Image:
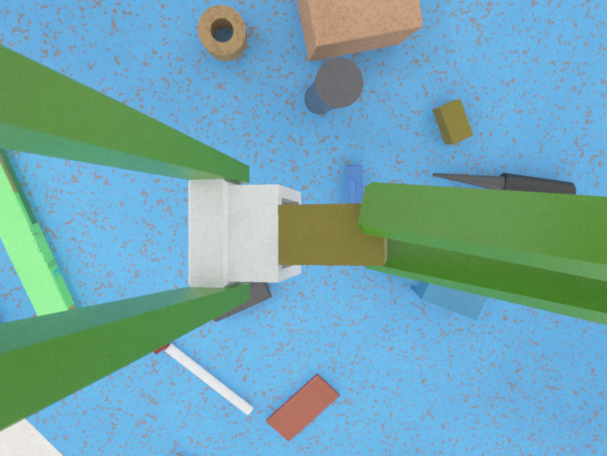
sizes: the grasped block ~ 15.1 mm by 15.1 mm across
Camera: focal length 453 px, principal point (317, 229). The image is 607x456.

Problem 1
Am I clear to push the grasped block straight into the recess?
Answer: Not yet. Twist the grasped block 2.2° clockwise, as seen from its back end. Move the grasped block 5.5 mm to the far side. Then guide it straight in.
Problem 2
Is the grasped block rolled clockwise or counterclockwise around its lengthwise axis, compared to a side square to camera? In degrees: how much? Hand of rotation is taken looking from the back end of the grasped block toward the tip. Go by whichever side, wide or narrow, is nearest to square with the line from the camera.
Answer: 2.6° counterclockwise
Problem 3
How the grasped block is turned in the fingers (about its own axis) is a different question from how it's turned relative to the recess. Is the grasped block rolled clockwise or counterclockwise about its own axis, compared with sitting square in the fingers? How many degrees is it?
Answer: 26.8° counterclockwise
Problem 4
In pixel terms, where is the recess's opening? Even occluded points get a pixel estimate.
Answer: (290, 233)
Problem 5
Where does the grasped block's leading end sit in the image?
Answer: (286, 233)
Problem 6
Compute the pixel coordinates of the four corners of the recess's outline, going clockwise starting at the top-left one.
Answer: (281, 197), (298, 201), (298, 263), (281, 269)
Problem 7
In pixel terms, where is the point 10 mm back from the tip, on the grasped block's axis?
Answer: (322, 233)
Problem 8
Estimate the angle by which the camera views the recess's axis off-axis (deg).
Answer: 75.2
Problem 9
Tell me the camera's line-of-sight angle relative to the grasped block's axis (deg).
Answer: 74.5
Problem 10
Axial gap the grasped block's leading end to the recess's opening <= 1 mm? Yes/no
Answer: yes
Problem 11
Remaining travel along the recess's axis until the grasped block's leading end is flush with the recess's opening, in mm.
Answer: 0.2 mm
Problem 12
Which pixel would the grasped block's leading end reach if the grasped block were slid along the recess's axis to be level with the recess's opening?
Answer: (285, 233)
